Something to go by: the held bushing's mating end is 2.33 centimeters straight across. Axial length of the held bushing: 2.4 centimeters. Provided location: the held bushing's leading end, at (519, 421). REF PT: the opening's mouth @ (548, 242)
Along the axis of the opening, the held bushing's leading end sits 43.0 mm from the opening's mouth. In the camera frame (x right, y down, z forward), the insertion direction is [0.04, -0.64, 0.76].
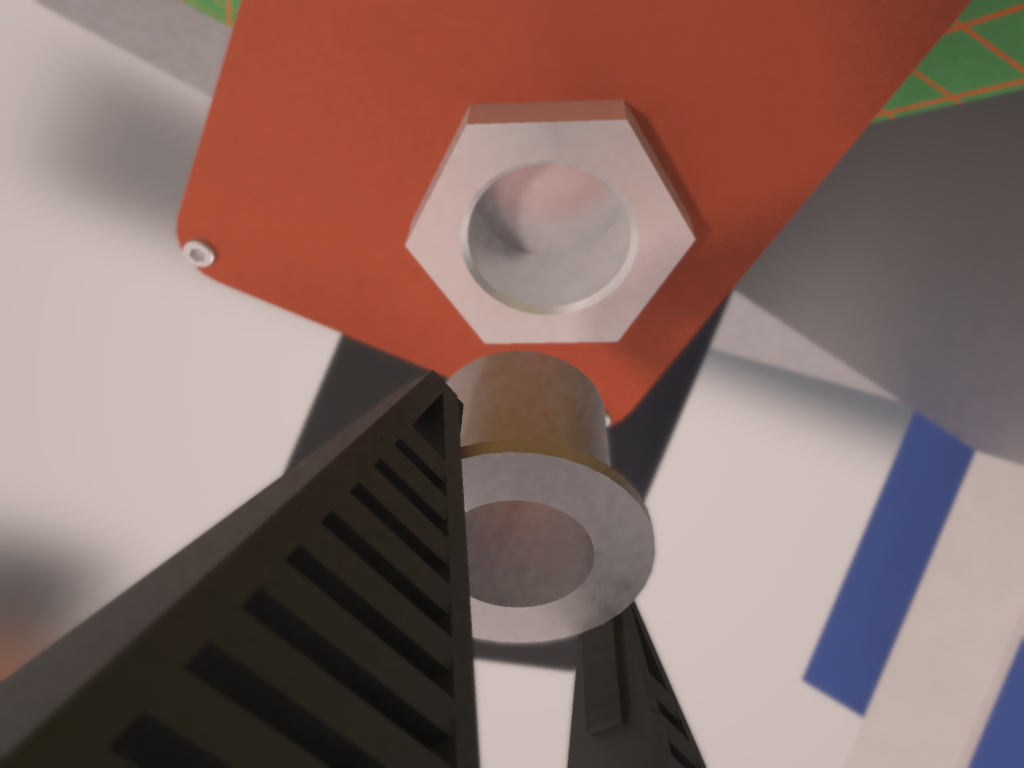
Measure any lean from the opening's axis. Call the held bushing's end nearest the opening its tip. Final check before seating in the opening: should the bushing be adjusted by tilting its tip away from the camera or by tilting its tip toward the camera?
It should be adjusted by tilting its tip 4° toward the camera.
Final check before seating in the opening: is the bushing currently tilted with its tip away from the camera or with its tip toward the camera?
It is tilted with its tip 4° away from the camera.
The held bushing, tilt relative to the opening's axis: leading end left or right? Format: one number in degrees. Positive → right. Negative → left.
-1
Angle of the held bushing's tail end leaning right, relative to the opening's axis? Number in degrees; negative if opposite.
1
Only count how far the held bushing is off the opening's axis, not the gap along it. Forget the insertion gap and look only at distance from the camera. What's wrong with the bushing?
Too far from the camera.
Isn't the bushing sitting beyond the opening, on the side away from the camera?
Yes
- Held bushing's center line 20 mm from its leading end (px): (516, 528)
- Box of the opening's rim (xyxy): [467, 167, 631, 309]
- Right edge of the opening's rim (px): (631, 244)
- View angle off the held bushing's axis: 39°
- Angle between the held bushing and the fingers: 0°
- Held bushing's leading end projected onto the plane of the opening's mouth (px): (527, 254)
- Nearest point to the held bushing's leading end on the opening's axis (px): (547, 408)
